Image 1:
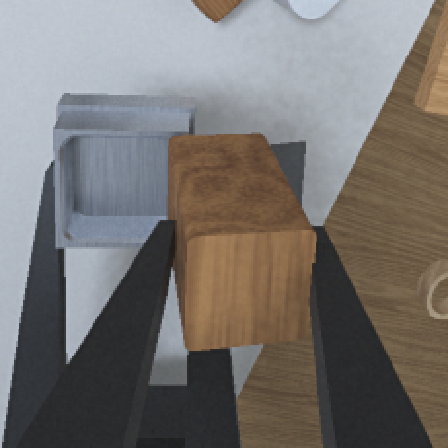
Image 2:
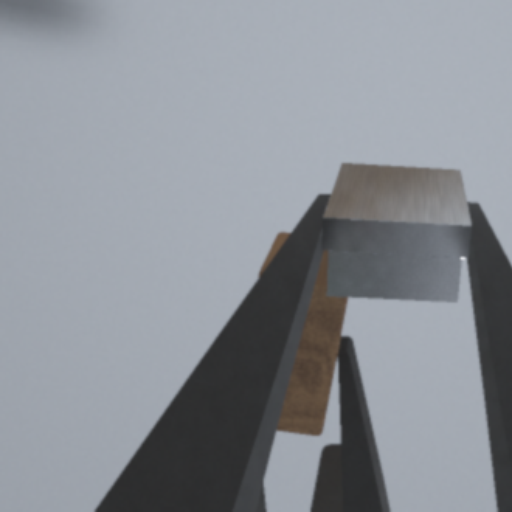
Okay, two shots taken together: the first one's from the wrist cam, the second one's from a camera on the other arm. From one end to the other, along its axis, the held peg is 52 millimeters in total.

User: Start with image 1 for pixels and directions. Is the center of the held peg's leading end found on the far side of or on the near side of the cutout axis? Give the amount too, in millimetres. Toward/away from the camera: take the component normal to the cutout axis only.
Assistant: 7.0 mm to the near side

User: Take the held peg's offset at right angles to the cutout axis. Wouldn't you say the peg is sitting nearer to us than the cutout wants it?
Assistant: Yes

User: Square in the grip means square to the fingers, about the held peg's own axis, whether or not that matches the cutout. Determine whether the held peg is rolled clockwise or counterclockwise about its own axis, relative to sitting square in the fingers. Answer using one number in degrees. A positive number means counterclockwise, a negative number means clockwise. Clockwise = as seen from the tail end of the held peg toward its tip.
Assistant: 0

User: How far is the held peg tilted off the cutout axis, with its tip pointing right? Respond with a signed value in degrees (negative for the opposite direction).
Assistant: -7

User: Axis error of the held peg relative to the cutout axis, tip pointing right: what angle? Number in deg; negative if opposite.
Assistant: -7
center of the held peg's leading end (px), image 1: (216, 179)
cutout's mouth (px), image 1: (121, 190)
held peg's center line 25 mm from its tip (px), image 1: (230, 225)
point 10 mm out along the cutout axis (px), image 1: (116, 208)
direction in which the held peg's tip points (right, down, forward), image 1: [-0.23, -0.28, 0.93]
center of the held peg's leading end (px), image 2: (311, 258)
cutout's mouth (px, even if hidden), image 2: (395, 264)
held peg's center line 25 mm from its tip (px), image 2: (300, 328)
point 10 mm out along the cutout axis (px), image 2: (393, 293)
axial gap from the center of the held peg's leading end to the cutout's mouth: 2.5 mm
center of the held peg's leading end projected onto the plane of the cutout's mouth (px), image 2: (311, 251)
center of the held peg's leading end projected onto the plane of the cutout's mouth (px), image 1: (216, 176)

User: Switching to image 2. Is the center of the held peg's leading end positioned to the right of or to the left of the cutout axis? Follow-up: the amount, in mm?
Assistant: 25.2 mm left
